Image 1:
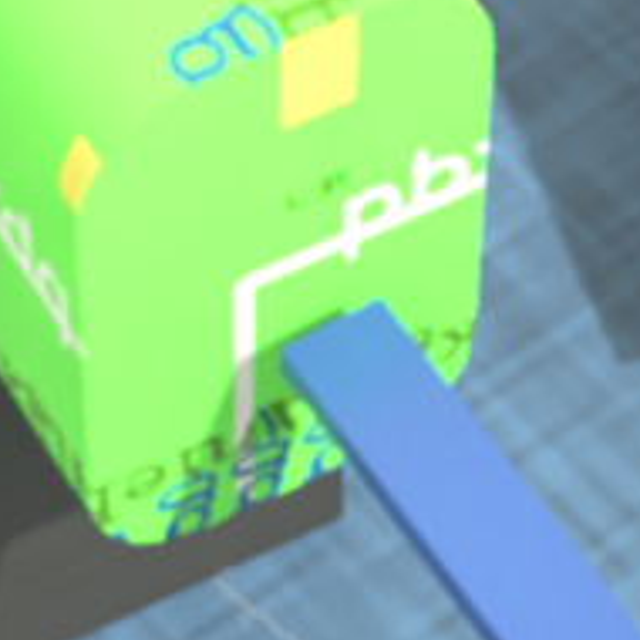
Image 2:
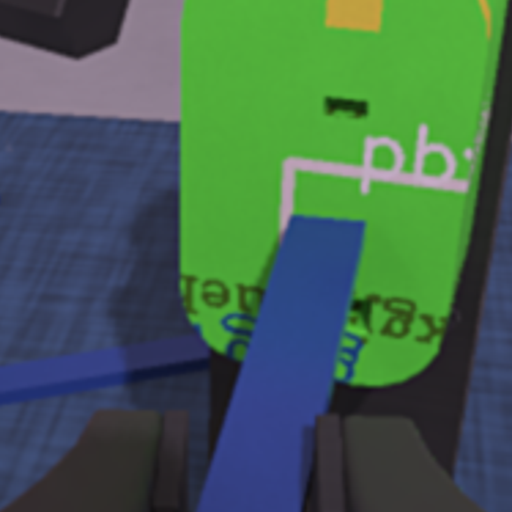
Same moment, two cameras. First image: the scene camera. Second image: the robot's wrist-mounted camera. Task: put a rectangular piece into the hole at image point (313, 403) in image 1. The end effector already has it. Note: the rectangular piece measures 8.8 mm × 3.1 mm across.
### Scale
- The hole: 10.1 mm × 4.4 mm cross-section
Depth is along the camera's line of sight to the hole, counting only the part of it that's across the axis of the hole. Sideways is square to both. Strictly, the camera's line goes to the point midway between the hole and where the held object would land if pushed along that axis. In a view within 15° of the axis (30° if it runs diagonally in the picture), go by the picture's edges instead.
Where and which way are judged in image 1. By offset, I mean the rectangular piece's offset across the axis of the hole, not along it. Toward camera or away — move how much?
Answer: 12 mm away from the camera.

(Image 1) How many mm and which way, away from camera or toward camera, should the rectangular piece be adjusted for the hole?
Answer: 12 mm away from the camera.

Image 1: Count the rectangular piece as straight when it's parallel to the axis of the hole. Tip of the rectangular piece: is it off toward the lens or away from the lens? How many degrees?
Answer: Toward the lens, 7°

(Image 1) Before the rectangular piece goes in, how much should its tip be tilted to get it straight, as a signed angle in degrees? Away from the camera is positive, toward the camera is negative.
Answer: +7°

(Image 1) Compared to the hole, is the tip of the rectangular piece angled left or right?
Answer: Left.
